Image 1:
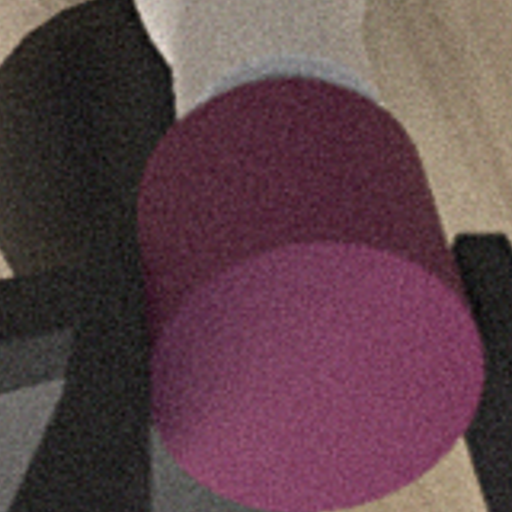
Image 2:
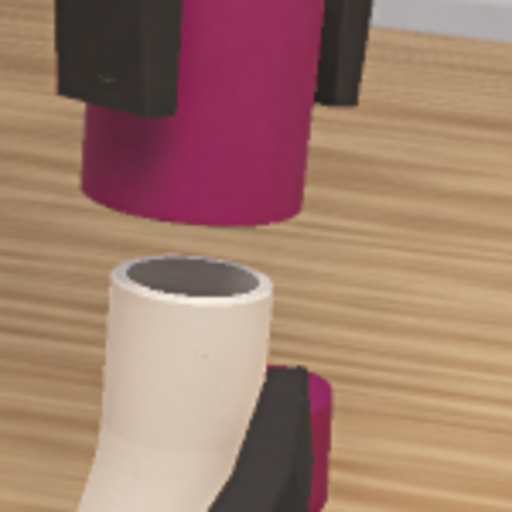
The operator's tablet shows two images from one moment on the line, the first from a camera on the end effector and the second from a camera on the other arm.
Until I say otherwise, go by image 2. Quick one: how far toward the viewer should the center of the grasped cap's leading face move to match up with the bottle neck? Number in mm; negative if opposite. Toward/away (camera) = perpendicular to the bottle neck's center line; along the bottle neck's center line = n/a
-1.0
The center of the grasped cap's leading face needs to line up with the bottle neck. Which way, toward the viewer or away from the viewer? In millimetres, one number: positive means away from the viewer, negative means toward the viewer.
+1.0
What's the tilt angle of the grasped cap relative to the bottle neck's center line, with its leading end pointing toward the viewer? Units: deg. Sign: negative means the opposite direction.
0
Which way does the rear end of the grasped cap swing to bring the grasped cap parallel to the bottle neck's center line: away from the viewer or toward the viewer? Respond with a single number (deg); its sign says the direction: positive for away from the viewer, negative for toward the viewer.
0
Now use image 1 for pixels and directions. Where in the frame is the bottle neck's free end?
(285, 147)
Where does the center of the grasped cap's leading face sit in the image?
(282, 204)
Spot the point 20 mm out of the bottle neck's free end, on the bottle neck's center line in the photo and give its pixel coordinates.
(308, 262)
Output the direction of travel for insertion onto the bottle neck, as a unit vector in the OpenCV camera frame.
[-0.04, -0.50, 0.86]
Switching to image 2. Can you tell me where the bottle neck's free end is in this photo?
(193, 277)
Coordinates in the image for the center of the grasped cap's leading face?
(193, 198)
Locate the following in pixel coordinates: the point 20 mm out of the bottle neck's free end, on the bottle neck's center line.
(207, 118)
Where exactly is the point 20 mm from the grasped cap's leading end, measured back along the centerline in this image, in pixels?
(206, 32)
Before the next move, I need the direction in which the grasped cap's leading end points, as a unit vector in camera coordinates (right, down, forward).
[-0.14, 0.95, 0.29]
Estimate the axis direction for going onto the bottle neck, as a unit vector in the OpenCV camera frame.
[-0.14, 0.95, 0.29]
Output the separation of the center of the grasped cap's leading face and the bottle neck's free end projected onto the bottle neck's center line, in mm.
10.2 mm
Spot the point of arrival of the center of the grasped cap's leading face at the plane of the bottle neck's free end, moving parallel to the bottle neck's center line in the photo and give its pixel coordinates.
(186, 278)
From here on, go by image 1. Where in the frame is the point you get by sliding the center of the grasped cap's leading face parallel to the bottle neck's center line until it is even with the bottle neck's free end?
(271, 148)
